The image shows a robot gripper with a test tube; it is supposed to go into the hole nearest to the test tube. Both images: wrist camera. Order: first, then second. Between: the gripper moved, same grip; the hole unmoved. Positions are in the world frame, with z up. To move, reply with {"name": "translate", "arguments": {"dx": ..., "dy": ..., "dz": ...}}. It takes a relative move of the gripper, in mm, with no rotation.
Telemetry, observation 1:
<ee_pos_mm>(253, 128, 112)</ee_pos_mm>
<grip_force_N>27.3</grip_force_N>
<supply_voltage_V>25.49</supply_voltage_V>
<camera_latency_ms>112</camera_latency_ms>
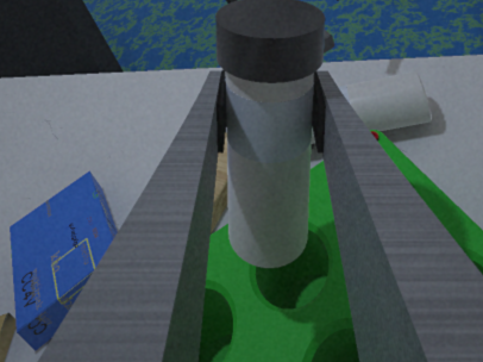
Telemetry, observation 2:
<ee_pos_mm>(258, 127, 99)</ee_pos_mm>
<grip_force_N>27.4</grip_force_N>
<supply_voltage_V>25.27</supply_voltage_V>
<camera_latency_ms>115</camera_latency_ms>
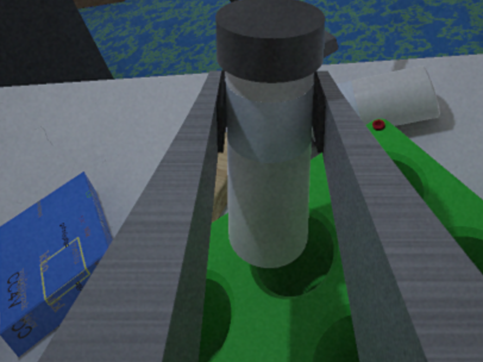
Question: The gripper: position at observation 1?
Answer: (253, 128, 112)
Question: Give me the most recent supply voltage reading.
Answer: 25.27 V
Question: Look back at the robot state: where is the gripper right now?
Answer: (258, 127, 99)
